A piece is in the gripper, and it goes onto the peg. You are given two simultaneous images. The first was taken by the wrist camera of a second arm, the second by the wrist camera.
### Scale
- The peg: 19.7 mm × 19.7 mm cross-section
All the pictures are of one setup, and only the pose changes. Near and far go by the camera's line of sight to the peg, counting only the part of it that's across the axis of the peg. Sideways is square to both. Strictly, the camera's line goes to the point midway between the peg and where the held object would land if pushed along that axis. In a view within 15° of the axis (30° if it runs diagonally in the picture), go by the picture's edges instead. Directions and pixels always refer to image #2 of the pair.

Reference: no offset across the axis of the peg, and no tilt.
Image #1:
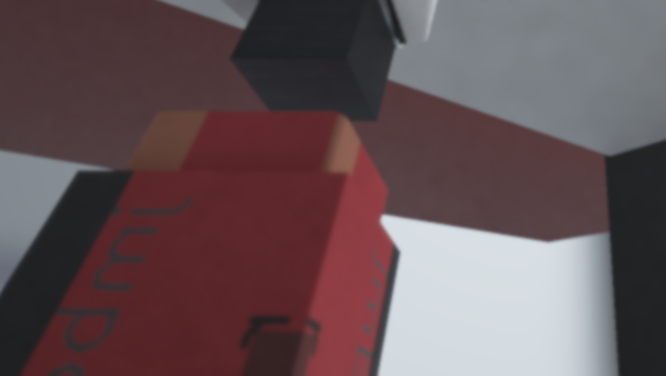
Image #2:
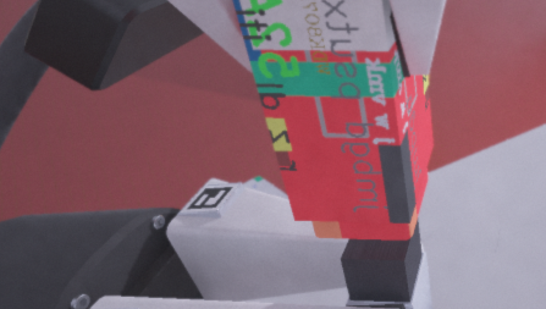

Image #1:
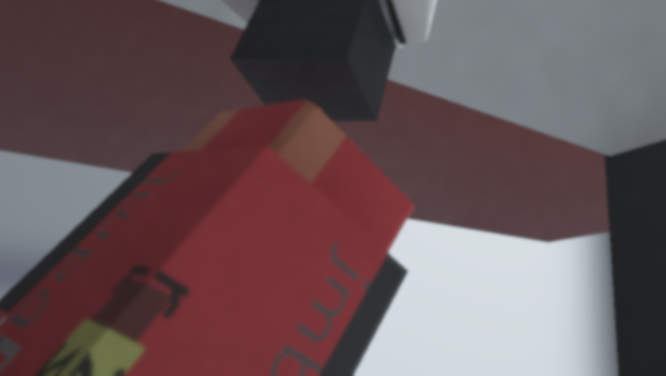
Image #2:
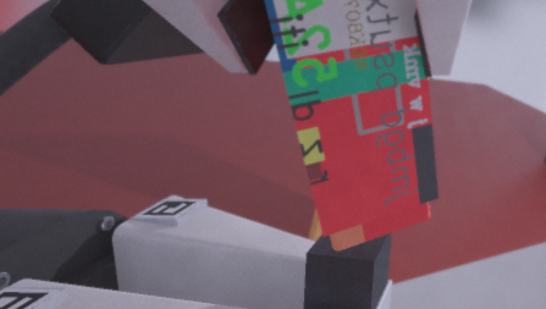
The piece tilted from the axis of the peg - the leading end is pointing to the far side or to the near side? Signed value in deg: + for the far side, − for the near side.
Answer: 16
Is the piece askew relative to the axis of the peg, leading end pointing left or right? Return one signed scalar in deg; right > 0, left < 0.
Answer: 11
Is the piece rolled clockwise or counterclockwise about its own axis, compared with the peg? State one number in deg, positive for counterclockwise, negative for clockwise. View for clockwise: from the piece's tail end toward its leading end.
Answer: 29
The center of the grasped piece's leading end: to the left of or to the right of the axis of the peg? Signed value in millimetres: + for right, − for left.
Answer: 5.7
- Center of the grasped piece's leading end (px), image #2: (373, 204)
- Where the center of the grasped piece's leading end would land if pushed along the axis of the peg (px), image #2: (371, 236)

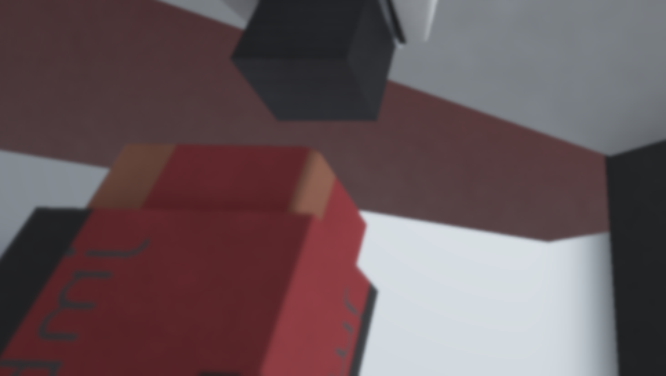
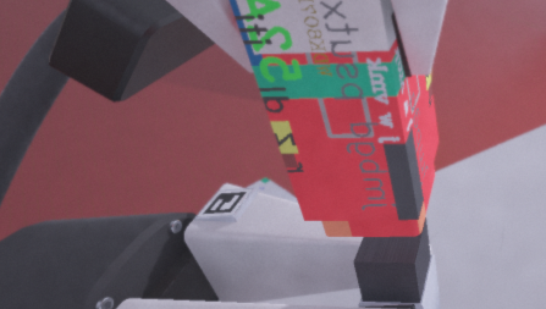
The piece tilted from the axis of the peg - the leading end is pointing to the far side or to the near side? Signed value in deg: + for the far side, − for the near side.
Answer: 0
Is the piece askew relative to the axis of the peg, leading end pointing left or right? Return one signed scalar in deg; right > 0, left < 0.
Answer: 2
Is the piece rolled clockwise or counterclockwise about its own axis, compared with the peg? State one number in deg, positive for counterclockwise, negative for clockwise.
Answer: 1
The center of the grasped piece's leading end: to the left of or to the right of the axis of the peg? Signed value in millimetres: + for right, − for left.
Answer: -0.3
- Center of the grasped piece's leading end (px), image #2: (384, 202)
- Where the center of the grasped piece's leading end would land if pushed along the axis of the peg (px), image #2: (391, 244)

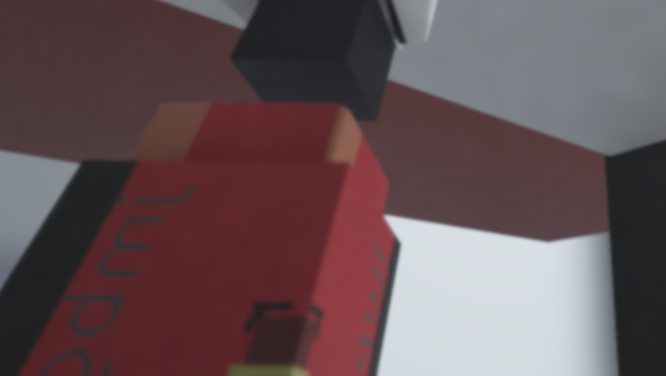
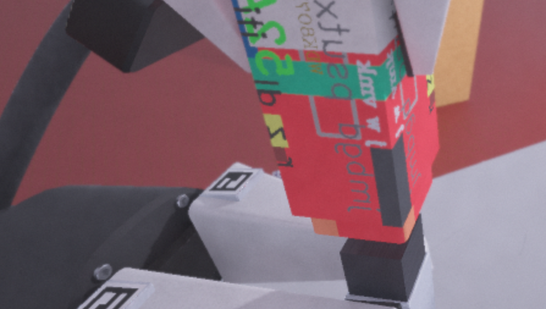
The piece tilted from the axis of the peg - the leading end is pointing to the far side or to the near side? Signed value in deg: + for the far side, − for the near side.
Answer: 0
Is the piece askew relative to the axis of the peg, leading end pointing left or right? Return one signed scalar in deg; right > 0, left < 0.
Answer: 0
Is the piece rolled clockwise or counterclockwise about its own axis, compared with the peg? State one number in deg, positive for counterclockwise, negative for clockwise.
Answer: 0
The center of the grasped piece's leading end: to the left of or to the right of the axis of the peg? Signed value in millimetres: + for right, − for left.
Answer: -0.2
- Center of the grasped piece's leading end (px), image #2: (377, 204)
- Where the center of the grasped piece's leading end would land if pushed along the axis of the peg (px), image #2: (381, 231)

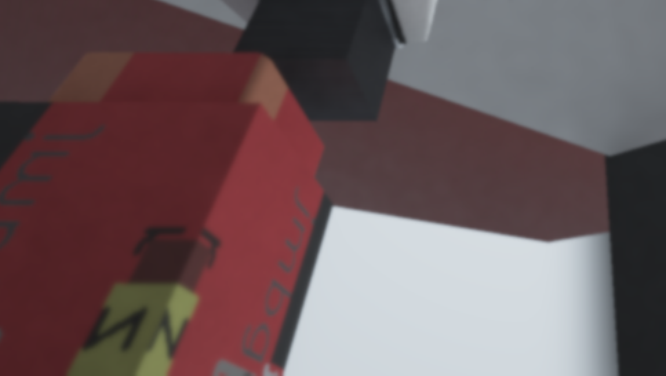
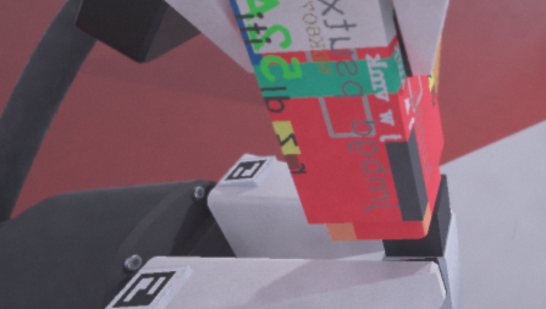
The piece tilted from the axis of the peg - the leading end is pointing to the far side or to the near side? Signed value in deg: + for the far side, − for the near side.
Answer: -1
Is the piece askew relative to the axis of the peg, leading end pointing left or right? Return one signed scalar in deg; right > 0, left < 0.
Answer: 2
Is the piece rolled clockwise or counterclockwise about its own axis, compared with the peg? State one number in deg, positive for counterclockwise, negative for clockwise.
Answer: 0
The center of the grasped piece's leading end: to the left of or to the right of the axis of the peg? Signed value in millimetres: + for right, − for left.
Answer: -7.9
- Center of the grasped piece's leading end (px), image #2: (389, 205)
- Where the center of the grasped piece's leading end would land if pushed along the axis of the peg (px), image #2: (392, 219)
